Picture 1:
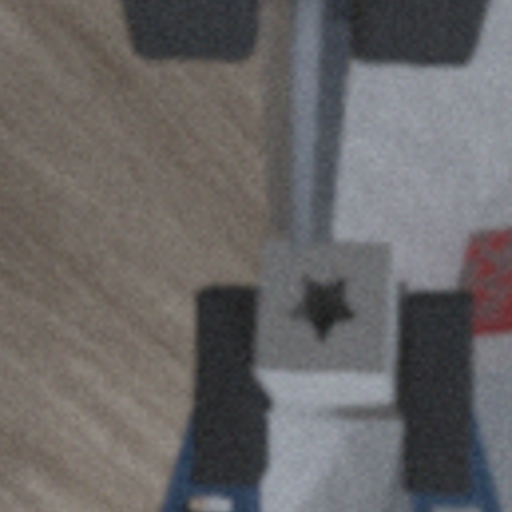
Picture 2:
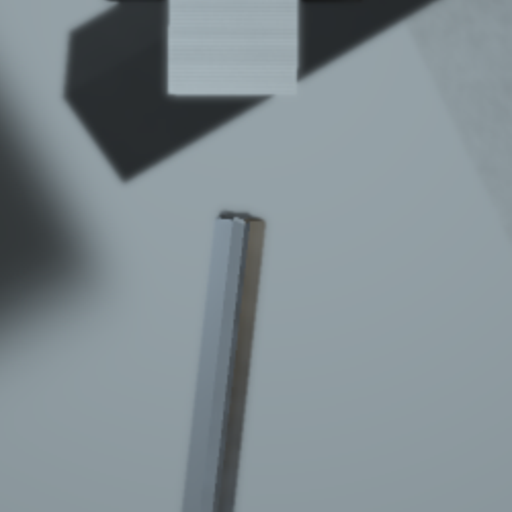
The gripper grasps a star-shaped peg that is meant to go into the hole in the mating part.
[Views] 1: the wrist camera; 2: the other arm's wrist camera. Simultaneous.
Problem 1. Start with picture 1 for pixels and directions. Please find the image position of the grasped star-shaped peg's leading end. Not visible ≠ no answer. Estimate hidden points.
[302, 228]

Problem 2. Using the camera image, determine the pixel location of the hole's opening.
[323, 305]

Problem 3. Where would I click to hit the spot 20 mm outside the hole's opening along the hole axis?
[309, 265]

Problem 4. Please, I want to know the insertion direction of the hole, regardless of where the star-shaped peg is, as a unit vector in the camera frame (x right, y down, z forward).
[0.08, 0.38, 0.92]

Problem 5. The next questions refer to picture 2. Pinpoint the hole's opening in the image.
[232, 91]

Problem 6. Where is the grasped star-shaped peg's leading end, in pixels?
[239, 214]

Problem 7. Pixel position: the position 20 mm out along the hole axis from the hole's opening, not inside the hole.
[231, 232]

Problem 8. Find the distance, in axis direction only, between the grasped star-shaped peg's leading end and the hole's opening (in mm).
18.6 mm

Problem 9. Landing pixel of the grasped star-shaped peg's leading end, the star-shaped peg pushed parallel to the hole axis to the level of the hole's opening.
[240, 90]

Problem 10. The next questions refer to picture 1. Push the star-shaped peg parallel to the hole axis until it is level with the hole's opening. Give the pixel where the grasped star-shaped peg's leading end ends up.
[316, 268]

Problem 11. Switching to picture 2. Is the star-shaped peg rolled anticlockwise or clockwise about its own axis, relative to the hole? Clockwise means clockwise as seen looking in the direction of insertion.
Clockwise

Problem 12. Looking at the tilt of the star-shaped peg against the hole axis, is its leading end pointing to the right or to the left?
Right

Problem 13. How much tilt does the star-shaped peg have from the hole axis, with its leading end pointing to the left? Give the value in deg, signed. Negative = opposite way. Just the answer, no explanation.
-6.2

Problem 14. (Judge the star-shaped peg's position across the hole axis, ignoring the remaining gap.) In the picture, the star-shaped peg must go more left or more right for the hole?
More left

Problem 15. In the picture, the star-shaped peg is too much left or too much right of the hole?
Too much right

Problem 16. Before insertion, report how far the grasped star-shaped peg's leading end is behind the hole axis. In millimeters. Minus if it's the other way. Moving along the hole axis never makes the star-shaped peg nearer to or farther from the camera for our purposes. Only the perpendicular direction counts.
5.0

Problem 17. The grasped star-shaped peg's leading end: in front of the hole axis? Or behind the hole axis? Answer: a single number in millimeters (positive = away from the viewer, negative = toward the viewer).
5.0

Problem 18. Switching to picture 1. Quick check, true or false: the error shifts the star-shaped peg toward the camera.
False

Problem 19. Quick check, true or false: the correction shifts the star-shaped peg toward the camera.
True
